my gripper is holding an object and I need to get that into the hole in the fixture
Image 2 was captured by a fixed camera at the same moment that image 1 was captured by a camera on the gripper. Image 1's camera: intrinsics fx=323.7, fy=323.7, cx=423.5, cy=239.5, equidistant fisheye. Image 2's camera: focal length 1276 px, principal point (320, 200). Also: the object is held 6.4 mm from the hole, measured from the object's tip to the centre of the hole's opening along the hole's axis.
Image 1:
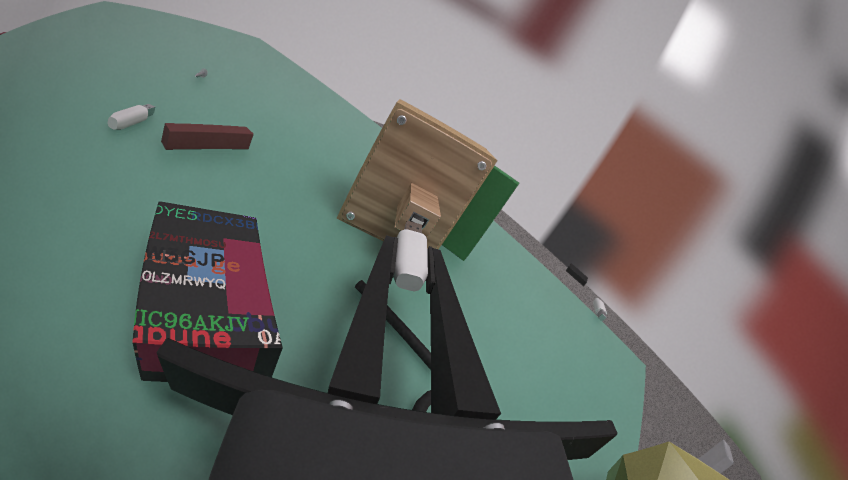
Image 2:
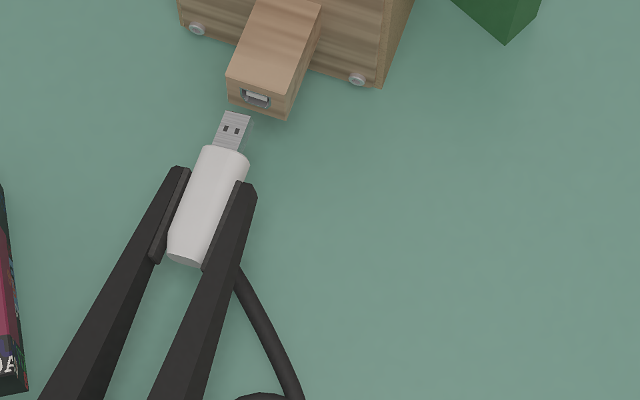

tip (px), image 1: (412, 228)
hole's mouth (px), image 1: (417, 222)
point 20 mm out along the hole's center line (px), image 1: (417, 239)
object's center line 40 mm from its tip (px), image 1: (409, 274)
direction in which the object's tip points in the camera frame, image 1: [0.00, -0.50, 0.87]
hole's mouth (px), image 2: (255, 99)
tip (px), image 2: (241, 118)
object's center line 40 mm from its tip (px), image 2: (191, 242)
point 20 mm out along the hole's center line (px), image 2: (231, 158)
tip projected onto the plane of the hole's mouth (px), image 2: (249, 99)
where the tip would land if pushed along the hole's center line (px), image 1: (412, 223)
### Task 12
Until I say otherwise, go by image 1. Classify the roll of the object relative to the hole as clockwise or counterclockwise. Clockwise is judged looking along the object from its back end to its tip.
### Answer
counterclockwise
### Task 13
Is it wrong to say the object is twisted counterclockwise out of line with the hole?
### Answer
No
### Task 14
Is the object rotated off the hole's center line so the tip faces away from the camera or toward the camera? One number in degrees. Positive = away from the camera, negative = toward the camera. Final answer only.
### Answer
-2
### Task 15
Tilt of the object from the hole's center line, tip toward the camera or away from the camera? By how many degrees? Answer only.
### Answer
toward, 2°
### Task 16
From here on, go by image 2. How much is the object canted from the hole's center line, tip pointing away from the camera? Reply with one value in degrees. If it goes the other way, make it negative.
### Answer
-2
